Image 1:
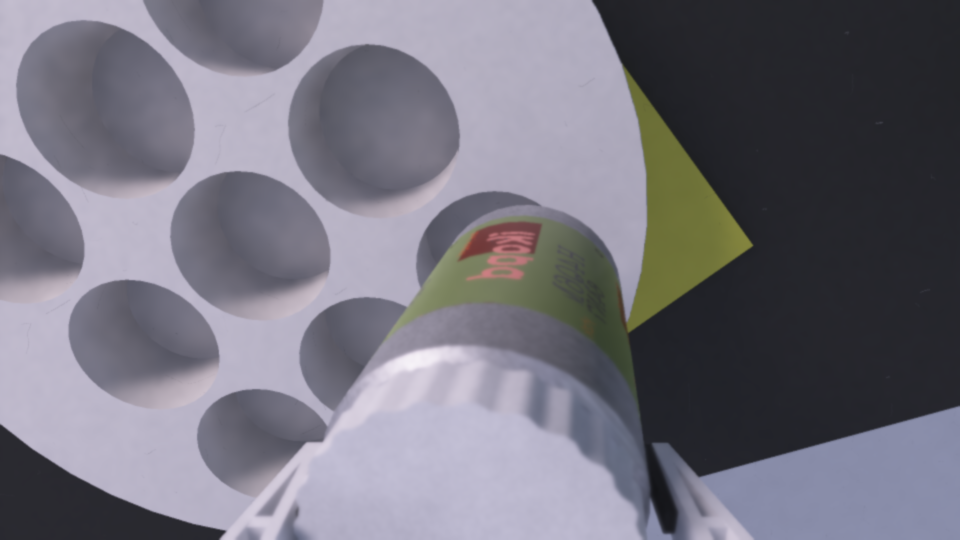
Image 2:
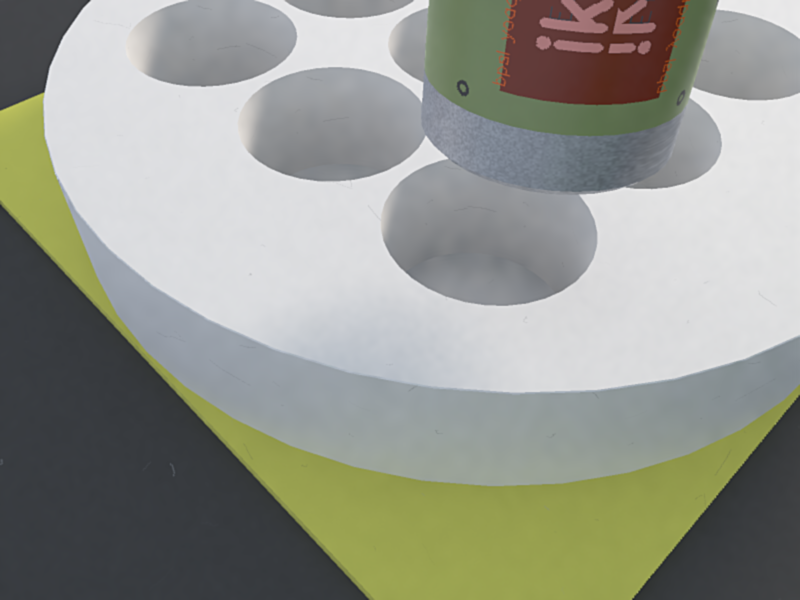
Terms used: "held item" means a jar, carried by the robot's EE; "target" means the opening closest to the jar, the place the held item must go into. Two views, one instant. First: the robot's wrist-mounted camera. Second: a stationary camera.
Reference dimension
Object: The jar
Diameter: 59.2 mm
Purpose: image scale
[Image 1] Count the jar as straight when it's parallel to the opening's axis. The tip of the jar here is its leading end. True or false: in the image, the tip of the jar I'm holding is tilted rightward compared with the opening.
True

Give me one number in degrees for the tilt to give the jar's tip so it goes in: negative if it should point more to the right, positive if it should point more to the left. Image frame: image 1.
+8.7°

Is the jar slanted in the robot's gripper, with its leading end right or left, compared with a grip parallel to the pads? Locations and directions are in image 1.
right

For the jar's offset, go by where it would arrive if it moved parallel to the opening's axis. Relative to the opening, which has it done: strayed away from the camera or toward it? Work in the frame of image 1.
toward

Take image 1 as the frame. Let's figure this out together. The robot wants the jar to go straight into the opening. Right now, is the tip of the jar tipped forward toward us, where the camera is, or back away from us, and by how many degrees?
Back away from us, 2.9 degrees.

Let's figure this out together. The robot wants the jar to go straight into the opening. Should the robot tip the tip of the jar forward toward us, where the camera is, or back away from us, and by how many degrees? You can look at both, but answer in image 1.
Forward toward us, 2.9 degrees.
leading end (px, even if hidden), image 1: (528, 291)
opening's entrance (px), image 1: (494, 267)
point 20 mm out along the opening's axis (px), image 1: (495, 288)
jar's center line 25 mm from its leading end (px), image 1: (520, 323)
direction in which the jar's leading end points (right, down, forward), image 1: [0.16, -0.35, 0.92]
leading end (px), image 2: (543, 132)
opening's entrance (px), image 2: (488, 223)
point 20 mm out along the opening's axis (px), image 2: (496, 169)
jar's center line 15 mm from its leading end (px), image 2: (554, 72)
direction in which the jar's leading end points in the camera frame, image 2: [-0.04, 0.77, 0.64]
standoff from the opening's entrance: 39.6 mm
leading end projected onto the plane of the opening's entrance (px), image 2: (520, 249)
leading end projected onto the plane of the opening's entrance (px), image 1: (522, 249)

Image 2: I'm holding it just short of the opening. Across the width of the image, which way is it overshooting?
To the right.

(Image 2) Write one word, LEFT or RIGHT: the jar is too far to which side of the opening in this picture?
RIGHT

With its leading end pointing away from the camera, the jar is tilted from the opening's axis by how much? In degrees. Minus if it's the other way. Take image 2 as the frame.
-9.2

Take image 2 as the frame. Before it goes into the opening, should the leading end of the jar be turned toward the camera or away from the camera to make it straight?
away
